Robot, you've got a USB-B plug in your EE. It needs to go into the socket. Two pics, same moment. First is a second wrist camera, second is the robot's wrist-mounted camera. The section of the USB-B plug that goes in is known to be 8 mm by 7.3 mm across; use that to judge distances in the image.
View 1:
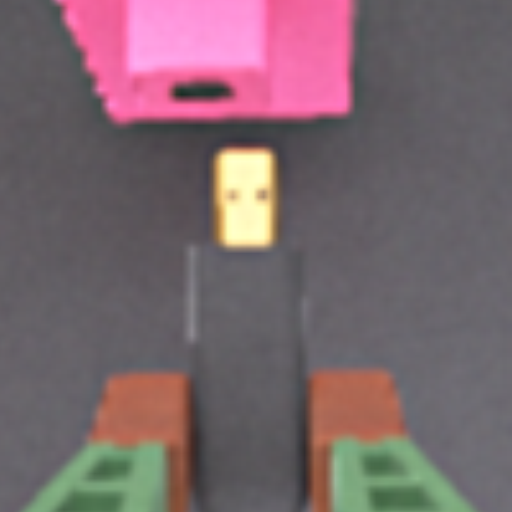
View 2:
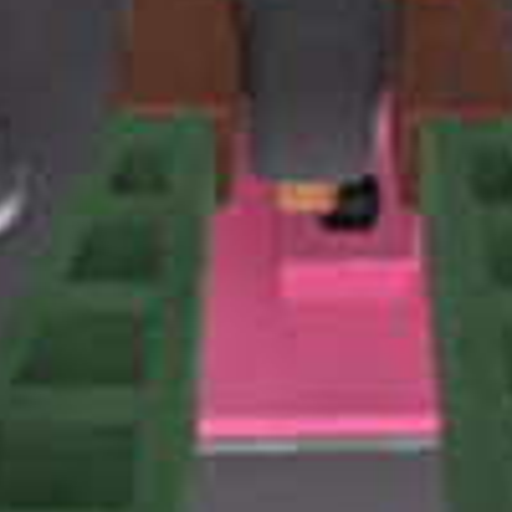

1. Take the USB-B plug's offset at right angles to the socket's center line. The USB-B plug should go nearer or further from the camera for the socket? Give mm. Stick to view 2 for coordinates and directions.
Further, 2 mm.
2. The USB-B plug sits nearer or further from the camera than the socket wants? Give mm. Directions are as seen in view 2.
Nearer, 2 mm.
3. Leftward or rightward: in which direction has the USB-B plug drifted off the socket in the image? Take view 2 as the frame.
Leftward
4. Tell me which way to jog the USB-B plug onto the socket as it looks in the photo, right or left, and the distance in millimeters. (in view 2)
Right, 6 millimeters
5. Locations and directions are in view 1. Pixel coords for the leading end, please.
(246, 160)
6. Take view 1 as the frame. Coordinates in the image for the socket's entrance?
(201, 91)
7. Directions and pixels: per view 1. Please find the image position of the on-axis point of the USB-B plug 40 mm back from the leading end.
(251, 472)
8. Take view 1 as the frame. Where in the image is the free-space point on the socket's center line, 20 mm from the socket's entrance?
(203, 242)
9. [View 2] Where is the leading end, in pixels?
(305, 183)
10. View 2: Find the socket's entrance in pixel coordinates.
(347, 203)
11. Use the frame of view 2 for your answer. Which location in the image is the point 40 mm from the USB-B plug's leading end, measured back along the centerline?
(316, 31)
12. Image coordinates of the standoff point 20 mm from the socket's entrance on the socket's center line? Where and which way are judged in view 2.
(357, 143)
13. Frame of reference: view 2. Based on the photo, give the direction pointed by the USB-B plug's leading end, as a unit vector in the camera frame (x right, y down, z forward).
[-0.01, 0.45, 0.90]
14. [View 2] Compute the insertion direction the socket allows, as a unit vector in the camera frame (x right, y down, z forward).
[-0.01, 0.45, 0.90]
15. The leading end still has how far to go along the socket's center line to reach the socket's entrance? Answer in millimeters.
10 mm
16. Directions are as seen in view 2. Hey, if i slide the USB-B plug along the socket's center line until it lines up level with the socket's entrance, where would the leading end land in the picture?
(303, 210)
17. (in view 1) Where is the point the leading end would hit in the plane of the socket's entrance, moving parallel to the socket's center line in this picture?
(245, 87)
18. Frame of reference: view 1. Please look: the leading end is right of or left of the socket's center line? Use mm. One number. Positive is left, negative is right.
-6
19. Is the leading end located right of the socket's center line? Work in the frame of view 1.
Yes
